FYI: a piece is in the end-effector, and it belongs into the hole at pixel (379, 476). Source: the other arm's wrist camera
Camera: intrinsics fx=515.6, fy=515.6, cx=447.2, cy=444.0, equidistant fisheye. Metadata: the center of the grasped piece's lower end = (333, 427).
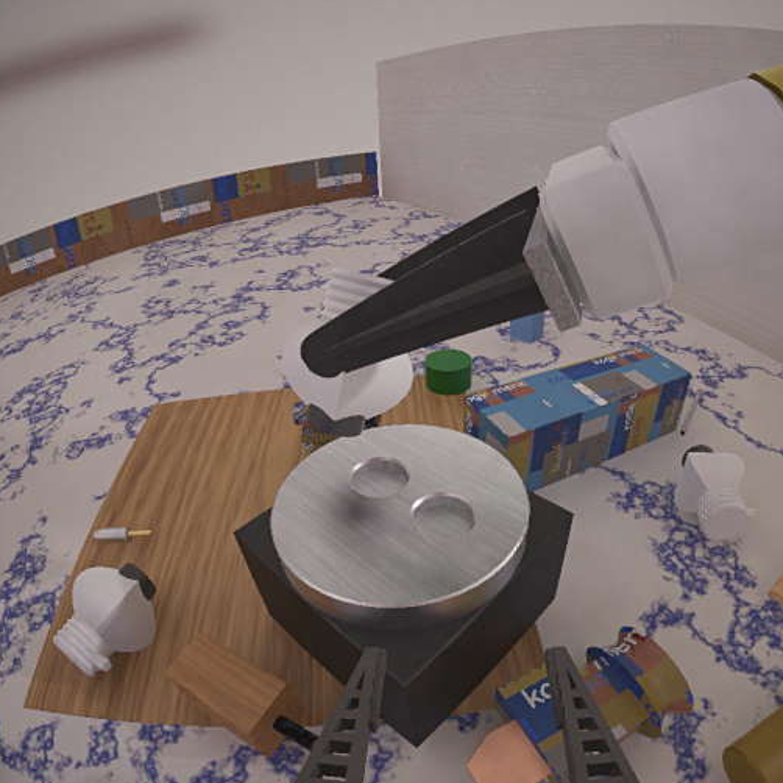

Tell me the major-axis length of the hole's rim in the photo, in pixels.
57

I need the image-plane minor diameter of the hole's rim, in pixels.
37

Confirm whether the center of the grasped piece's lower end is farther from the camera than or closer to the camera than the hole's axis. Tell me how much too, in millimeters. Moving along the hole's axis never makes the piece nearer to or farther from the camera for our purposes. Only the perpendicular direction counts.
7.8 mm farther

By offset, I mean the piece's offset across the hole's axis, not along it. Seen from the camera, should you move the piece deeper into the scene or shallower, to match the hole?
Shallower

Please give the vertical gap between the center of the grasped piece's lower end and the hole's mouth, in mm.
23.4

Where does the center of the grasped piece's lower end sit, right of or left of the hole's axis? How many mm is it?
15.9 mm left

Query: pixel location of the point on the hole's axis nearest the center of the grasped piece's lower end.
(373, 432)

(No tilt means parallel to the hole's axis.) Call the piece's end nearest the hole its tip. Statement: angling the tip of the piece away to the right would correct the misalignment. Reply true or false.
true

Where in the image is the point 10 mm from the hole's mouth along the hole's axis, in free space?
(377, 458)

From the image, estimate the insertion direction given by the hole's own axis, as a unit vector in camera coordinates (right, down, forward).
[0.01, 0.80, 0.61]

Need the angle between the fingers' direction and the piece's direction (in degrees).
54.4

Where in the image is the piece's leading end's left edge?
(306, 421)

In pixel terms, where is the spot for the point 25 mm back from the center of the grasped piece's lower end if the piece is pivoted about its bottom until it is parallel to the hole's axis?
(325, 374)

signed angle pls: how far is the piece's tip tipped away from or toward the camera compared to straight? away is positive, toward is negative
-17.3°

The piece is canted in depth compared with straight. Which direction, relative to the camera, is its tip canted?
Toward the camera

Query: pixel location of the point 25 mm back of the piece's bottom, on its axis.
(346, 368)

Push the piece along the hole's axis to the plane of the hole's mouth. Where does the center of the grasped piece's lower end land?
(341, 470)

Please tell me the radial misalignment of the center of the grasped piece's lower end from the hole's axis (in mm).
17.7
